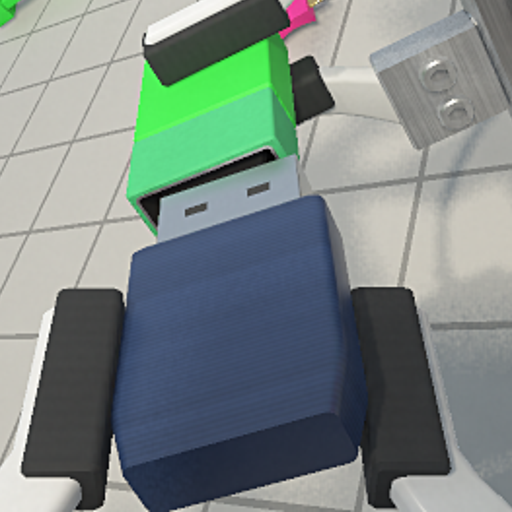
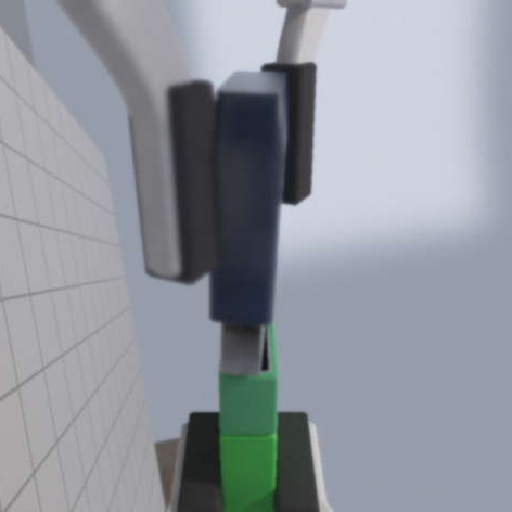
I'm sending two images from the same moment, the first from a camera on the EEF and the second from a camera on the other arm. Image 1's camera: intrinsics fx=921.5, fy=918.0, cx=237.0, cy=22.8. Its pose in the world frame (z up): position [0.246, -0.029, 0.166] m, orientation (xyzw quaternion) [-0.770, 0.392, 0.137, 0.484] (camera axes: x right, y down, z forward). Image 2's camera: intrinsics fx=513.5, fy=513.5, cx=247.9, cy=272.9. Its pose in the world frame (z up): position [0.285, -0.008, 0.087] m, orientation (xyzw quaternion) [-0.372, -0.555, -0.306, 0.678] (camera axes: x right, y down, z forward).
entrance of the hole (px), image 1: (213, 190)
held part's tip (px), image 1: (235, 192)
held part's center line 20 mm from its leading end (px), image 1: (237, 307)
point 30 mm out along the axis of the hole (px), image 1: (210, 384)
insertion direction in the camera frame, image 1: [-0.01, -0.50, 0.86]
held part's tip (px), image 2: (245, 339)
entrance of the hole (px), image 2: (248, 336)
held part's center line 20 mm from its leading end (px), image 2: (250, 223)
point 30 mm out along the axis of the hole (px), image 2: (248, 157)
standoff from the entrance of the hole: 1 mm
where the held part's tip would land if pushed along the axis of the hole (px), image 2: (245, 346)
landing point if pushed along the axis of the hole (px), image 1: (235, 185)

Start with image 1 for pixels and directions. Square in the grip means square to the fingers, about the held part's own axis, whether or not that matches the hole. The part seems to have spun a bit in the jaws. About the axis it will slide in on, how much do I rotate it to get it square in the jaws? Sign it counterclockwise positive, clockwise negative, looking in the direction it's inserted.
-22°

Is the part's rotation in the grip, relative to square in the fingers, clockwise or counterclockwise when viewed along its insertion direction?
Counterclockwise

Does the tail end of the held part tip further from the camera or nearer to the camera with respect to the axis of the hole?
nearer

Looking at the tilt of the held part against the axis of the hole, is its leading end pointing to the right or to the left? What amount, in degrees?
0°

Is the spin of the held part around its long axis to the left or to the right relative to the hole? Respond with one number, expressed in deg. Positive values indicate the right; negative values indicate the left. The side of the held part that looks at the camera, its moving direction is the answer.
+5

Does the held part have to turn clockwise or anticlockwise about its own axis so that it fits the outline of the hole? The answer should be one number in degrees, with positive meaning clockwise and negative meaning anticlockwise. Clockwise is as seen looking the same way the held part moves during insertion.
-5

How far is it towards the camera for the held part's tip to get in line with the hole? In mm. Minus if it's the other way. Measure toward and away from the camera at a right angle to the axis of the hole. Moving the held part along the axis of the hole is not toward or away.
-1

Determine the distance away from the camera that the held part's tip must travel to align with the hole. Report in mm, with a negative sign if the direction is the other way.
+1
